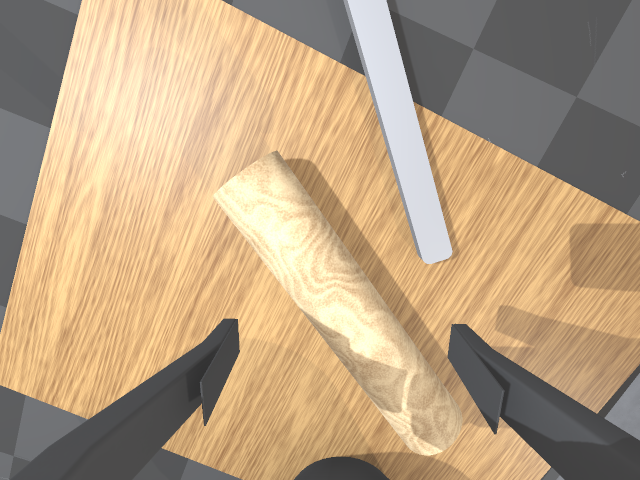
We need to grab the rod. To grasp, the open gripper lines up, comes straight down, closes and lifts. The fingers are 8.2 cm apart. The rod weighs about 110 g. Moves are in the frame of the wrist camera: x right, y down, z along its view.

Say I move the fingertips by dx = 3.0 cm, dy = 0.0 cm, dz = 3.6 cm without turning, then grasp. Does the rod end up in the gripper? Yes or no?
No
